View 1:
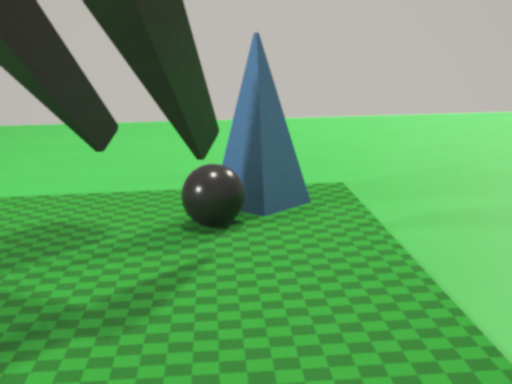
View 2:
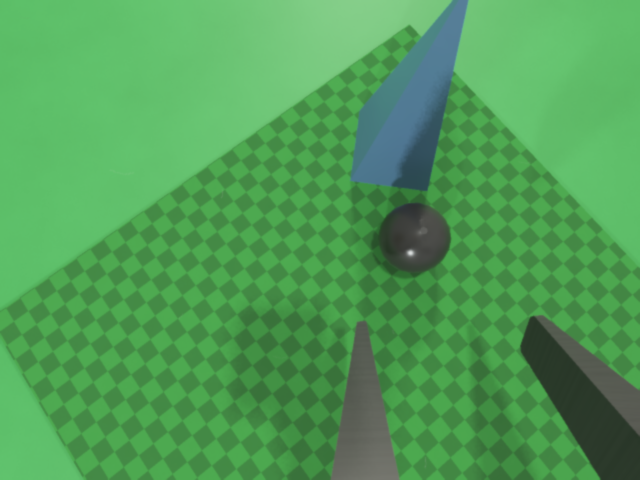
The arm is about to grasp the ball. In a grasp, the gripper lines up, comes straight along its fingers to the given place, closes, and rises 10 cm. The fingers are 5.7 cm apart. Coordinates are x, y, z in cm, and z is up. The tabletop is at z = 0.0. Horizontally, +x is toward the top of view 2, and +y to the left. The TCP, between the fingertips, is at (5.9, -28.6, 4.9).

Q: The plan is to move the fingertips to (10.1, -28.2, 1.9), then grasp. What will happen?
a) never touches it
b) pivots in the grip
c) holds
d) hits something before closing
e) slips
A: c

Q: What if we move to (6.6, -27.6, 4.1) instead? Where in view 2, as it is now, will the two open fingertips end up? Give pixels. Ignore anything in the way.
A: (336, 318) and (485, 313)

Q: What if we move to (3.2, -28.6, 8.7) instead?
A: (387, 471) and (626, 462)

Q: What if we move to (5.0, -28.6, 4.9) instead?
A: (365, 365) and (527, 360)

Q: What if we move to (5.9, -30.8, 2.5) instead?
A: (411, 332) and (545, 327)

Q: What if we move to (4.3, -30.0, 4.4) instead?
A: (405, 382) and (563, 377)

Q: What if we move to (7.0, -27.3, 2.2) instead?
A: (327, 306) and (458, 302)
